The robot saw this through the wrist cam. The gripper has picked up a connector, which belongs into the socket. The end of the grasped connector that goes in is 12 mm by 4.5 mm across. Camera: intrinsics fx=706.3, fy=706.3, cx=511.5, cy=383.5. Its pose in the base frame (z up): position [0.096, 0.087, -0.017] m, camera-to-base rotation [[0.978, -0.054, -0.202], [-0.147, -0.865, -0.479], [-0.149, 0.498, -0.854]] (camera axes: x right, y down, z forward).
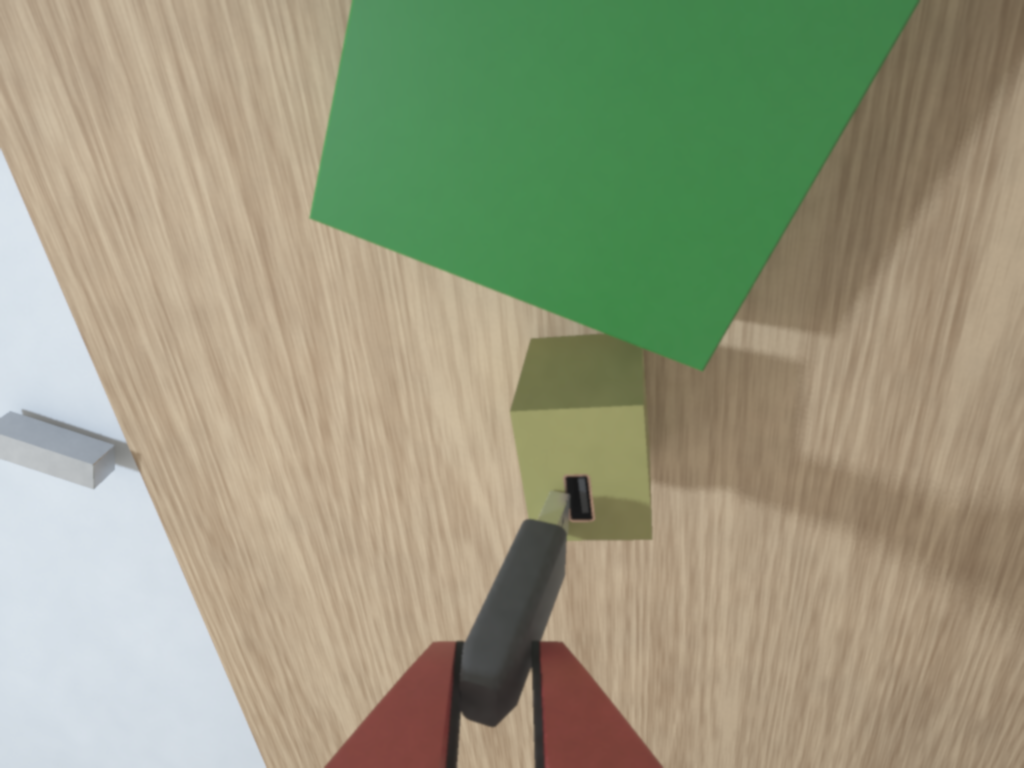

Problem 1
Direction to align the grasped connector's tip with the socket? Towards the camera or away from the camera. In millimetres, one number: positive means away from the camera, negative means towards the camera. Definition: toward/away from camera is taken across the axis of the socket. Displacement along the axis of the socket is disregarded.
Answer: -4.2
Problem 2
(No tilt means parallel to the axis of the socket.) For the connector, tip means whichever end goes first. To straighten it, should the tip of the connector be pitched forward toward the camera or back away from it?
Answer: The tip should be pitched back away from the camera.
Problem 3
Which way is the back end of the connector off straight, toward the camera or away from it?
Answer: Away from the camera, by 2°.
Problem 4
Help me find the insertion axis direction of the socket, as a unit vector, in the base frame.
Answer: [0.00, 0.00, -1.00]
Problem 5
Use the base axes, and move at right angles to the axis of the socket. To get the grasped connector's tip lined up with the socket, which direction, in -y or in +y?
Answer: +y
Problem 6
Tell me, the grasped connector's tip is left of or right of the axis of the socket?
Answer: Left
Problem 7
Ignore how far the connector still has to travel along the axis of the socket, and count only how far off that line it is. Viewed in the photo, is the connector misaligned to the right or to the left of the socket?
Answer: Left
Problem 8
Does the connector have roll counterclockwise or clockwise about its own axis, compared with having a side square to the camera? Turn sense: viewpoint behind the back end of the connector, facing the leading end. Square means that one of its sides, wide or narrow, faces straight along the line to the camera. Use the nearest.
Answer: Counterclockwise
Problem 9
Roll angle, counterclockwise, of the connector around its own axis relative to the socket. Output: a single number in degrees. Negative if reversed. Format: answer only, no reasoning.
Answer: -8
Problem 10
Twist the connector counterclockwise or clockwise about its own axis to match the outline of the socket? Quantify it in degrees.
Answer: Counterclockwise, 8°
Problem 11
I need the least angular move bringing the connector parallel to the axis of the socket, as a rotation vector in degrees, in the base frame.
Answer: [0, 10, 0]
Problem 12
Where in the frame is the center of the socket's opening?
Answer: (579, 498)
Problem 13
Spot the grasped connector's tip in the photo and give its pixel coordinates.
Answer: (559, 512)
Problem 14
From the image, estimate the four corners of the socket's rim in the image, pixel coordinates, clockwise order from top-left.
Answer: (564, 476), (587, 475), (593, 520), (570, 520)
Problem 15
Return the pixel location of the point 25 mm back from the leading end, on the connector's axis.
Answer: (525, 593)
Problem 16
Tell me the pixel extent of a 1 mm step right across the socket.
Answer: 4.5
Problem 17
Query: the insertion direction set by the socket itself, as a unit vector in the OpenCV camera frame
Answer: [0.15, -0.50, 0.85]
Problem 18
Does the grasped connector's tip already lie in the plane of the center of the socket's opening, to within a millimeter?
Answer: Yes
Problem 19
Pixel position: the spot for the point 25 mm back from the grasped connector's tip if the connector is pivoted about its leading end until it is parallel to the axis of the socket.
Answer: (547, 595)
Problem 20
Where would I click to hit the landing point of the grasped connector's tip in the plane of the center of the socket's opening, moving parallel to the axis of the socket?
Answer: (559, 510)
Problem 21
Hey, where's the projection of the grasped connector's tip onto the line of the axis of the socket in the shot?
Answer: (579, 500)
